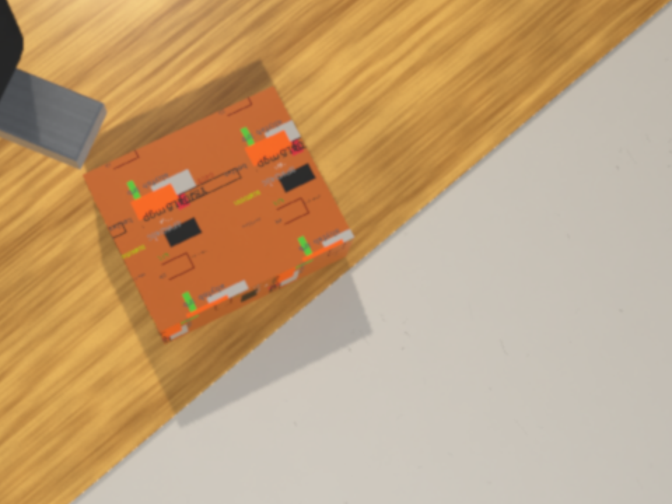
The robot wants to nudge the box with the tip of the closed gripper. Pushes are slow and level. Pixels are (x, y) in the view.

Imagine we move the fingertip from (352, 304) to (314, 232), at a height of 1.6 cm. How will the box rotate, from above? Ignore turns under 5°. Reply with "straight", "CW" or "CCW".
CCW
